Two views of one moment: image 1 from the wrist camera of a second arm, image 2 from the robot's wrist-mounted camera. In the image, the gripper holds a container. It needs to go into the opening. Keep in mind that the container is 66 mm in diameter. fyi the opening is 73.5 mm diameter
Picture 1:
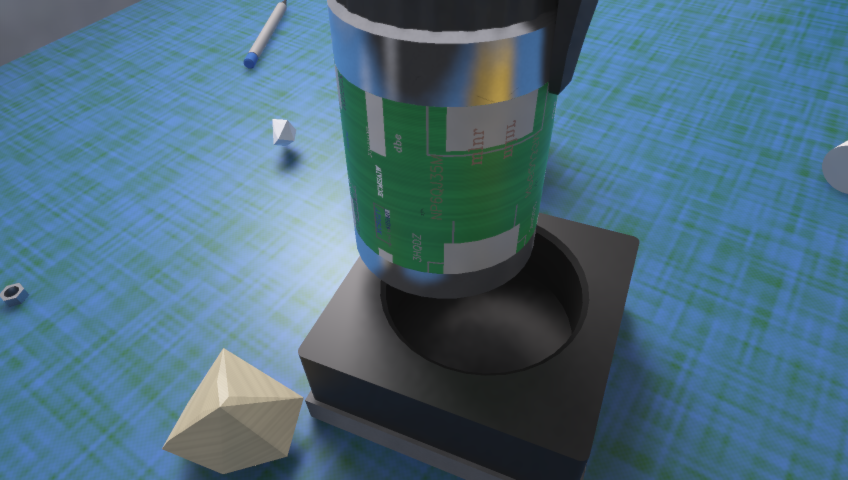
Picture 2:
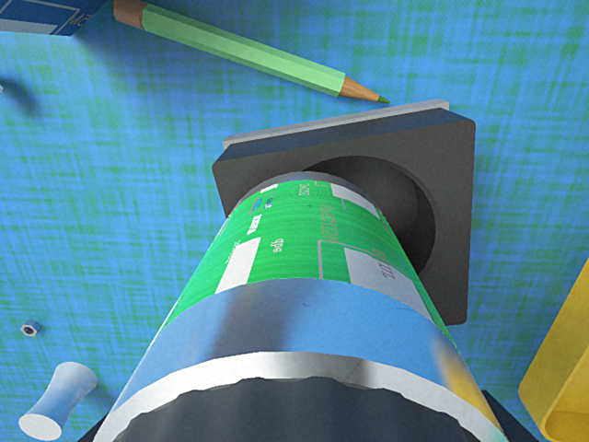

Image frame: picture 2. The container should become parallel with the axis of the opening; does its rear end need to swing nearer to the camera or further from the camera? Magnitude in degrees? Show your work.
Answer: If it were straight, the container would be seen about 31° from end-on
It's seen about 27° from end-on
Its rear end leans 31 - 27 = 4° nearer to the camera, so its leading end points further from the camera
So: further, 4 degrees
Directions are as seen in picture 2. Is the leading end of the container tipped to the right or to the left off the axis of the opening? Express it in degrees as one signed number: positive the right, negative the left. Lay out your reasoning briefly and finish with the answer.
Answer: Leading end at [306, 252]
50 mm back along its center line: [304, 339]
If it were straight, that would be at [305, 349]
The difference has a component of 0.1 px to the right
At about 3.79 px/mm, that's 0.1 / 3.79 = 0.0 mm
Its rear end leans asin(0.0 / 50) = 0° that way
So: 0
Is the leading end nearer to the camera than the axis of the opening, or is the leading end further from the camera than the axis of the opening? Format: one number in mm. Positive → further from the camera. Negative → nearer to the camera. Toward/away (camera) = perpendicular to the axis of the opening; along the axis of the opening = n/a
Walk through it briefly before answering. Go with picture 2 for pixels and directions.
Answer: Picture 2: leading end at [306, 252], opening at [350, 243]
Picture 1: leading end at [444, 235], opening at [483, 283]
Let g be the gap along the axis, d the offset away from picture 2's camera, and s the offset to the right in picture 2
s ≈ -18.3 mm
In picture 2 it looks -0.4 mm out along the axis: 0.5 g + 0.86 d + 0.1 s = -0.4
In picture 1 it looks 17.1 mm out along the axis: 0.63 g - 0.74 d - 0.25 s = 17.1
Solving: g = 13.0 mm, d = -5.9 mm
So: -5.9
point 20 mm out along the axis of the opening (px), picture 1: [485, 247]
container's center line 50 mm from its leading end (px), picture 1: [446, 119]
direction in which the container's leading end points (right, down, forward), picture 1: [0.01, 0.73, 0.68]
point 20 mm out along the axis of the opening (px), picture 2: [355, 269]
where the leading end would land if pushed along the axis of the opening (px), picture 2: [306, 236]
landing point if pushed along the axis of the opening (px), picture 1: [444, 258]
